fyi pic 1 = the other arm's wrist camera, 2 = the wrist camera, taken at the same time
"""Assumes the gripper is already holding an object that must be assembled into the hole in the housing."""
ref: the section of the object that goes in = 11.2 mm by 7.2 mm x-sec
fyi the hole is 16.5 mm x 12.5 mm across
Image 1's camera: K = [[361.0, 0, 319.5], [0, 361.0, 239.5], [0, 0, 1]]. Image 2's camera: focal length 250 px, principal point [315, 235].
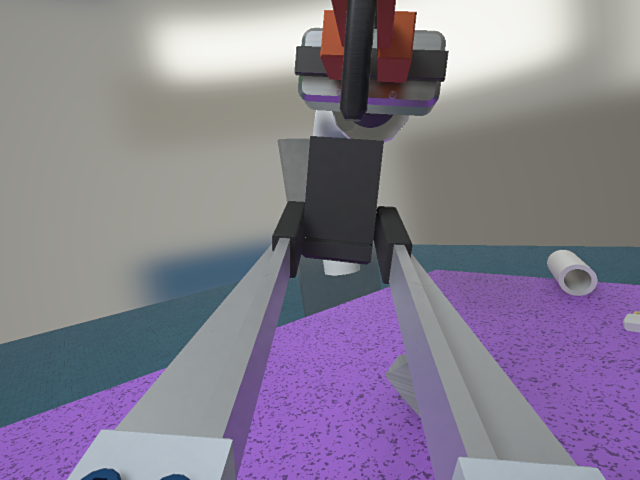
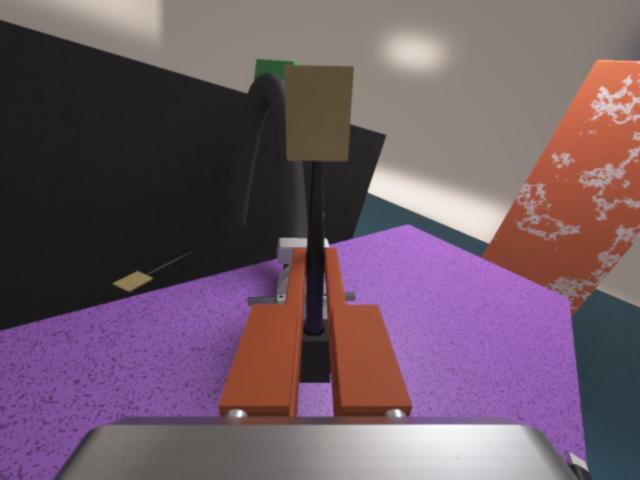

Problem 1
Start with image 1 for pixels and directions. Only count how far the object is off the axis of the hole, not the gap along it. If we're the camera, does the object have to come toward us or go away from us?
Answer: toward us
